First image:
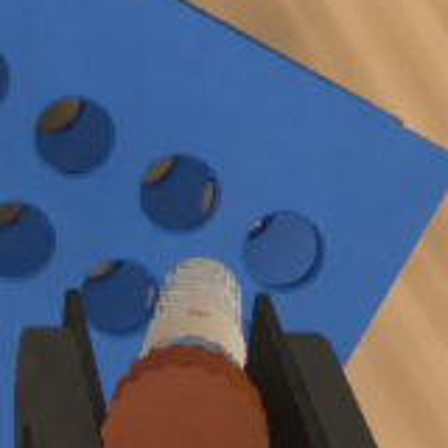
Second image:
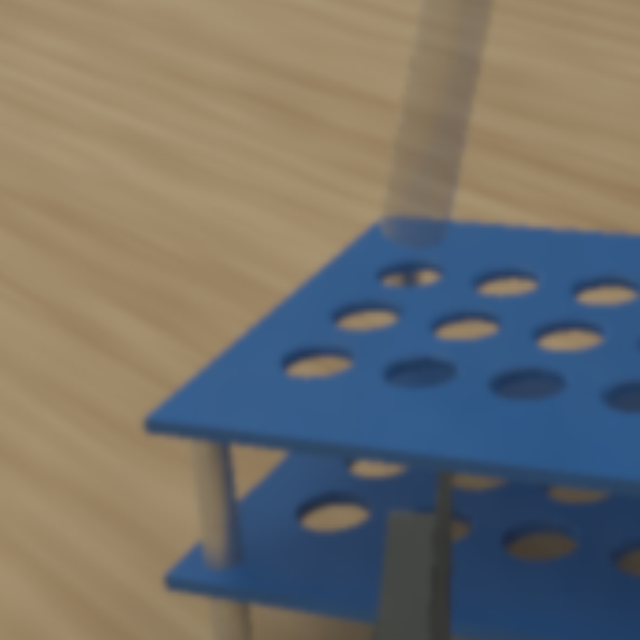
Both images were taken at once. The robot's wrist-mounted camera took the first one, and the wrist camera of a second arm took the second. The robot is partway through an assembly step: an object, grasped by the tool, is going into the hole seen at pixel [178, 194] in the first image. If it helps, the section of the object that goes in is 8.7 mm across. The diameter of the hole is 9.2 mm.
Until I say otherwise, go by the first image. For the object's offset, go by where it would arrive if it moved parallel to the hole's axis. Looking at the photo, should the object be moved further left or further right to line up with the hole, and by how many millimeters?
Further right, 0.8 mm
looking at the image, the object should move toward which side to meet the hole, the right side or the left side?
the right side
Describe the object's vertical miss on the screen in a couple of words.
Too far down
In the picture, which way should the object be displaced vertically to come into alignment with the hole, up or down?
Up
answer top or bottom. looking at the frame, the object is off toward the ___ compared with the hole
bottom
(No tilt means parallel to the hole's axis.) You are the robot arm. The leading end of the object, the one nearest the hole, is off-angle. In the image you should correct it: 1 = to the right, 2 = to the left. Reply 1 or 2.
2
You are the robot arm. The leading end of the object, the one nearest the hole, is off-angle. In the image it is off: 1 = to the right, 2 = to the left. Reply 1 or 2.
1
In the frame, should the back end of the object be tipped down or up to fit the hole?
down
